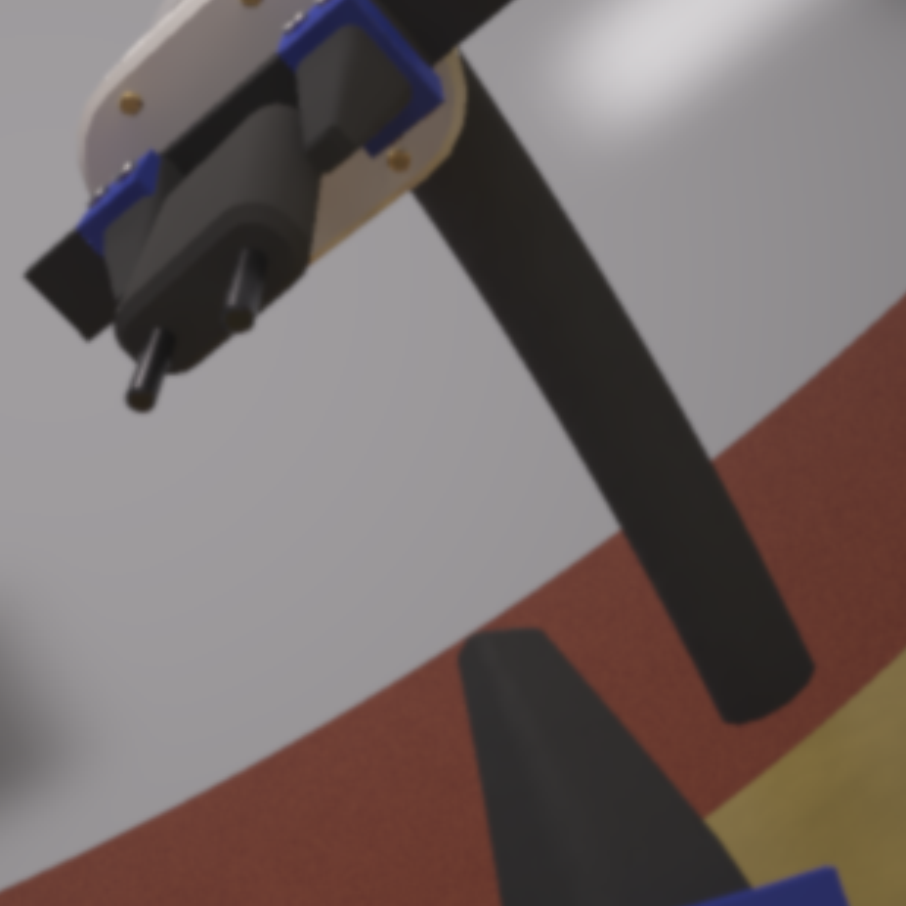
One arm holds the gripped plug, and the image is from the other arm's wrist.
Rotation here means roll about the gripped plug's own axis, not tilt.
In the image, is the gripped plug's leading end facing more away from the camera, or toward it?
Toward
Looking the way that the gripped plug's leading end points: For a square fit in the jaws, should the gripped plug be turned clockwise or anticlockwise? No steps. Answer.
Anticlockwise
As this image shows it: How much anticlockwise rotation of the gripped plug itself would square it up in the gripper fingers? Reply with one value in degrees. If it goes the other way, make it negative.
-4
